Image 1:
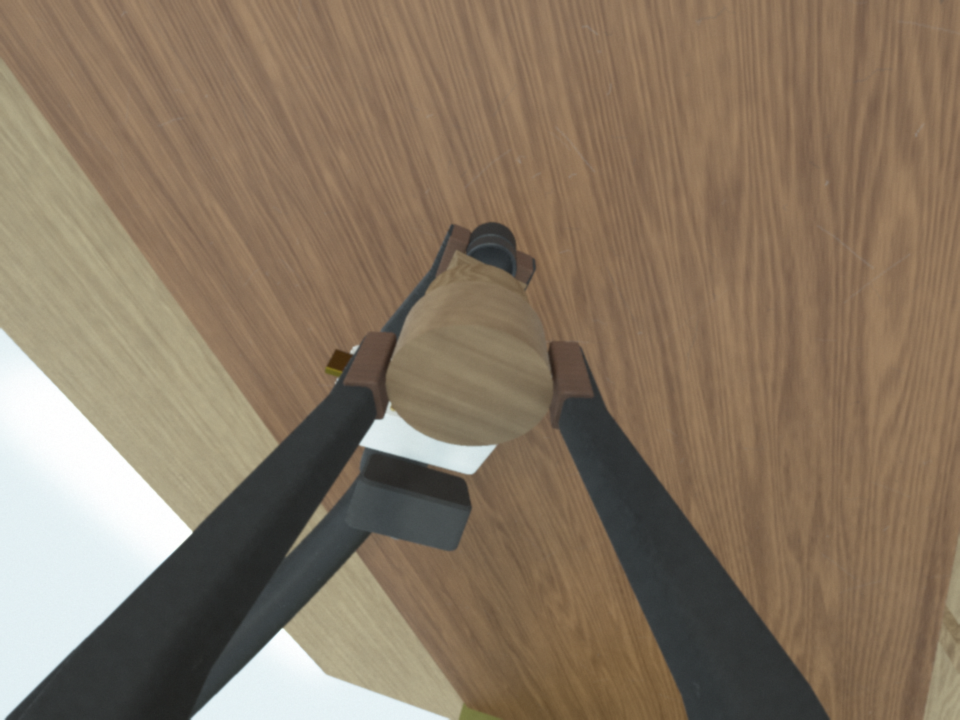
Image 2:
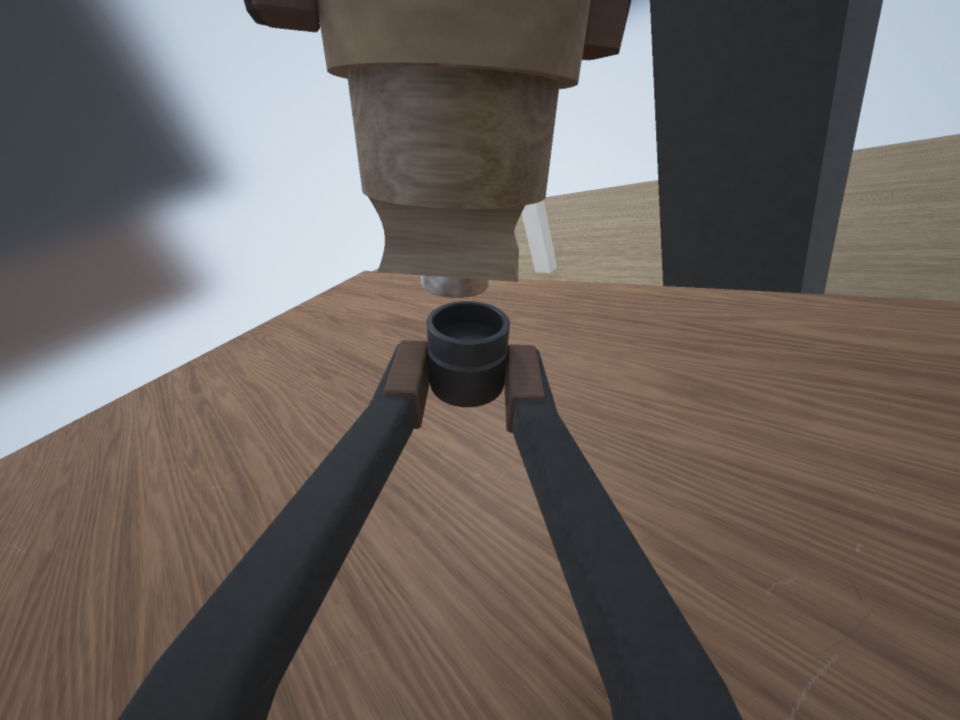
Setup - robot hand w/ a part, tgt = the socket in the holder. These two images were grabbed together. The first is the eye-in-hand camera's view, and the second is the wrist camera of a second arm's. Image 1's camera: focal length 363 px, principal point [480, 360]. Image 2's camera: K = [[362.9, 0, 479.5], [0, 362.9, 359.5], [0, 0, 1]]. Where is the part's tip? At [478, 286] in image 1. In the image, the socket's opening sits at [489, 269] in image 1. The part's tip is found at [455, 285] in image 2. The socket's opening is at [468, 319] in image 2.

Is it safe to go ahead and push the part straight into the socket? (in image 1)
Not yet. Tilt the part's back end 4° farther from the camera, pivoting on its leading end. Shift the part 4.0 mm right and 1.9 mm closer to the camera. Then guide it straight in.
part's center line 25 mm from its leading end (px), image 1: [475, 319]
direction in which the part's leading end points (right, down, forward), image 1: [0.04, -0.63, 0.78]
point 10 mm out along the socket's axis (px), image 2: [469, 286]
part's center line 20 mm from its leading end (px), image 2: [455, 198]
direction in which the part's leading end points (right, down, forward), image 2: [-0.04, 0.84, 0.54]
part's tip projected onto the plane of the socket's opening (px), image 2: [455, 324]
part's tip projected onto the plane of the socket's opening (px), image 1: [480, 272]
